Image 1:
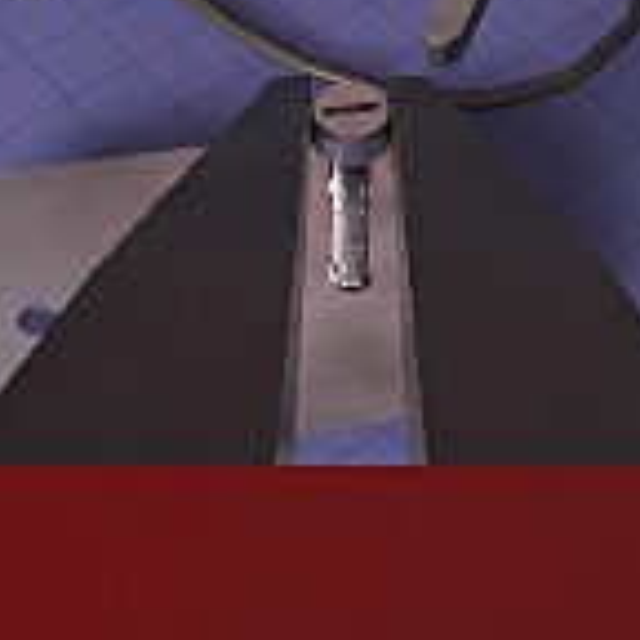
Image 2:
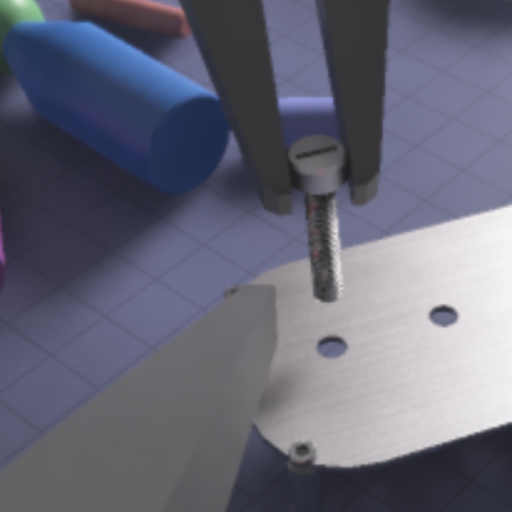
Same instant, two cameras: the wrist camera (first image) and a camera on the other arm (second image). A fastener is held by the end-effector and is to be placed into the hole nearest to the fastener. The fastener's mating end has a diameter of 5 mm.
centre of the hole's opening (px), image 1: [352, 275]
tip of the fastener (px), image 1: [349, 272]
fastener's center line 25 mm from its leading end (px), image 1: [350, 137]
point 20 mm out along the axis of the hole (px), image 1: [352, 174]
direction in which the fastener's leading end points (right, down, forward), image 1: [-0.01, 0.69, 0.73]
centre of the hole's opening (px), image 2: [331, 347]
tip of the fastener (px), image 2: [327, 293]
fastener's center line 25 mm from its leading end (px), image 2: [318, 177]
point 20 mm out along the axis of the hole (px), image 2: [326, 260]
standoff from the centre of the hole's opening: 7.5 mm
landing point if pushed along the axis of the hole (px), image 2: [329, 324]
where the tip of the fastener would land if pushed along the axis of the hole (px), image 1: [349, 308]
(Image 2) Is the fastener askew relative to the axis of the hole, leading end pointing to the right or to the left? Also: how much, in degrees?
0°
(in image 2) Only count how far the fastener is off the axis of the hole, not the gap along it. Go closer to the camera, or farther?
Closer.
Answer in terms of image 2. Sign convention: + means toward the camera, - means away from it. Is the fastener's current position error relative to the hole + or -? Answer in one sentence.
The error is -.
